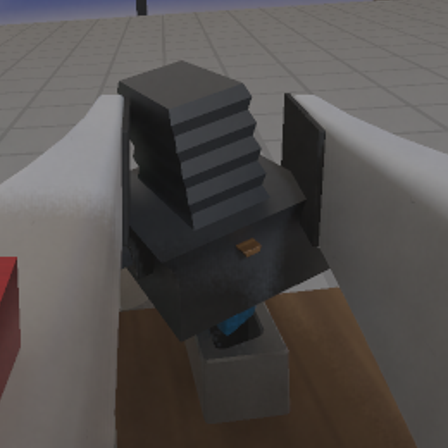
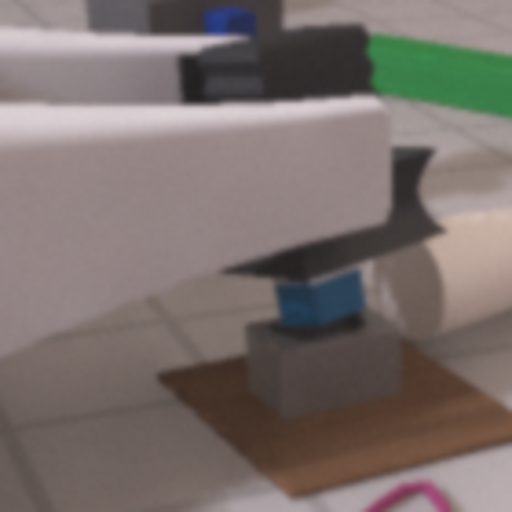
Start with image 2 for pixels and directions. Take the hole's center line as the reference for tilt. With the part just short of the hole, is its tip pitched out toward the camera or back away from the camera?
Out toward the camera
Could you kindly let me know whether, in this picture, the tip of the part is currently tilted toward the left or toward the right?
The tip is tilted toward the right.
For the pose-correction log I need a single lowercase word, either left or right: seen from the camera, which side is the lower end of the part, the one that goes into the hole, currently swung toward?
right
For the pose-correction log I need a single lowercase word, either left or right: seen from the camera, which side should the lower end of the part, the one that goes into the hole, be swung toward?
left
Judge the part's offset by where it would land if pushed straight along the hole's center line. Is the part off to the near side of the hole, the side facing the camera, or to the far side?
far
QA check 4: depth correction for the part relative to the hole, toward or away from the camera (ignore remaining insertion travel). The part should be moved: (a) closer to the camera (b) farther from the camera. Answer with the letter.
a
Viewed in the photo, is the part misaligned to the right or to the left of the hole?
Right
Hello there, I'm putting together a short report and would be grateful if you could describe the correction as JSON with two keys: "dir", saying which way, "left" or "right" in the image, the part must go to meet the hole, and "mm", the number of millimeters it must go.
{"dir": "left", "mm": 1}
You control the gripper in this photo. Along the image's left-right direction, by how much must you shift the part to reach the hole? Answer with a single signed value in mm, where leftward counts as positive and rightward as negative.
+1 mm
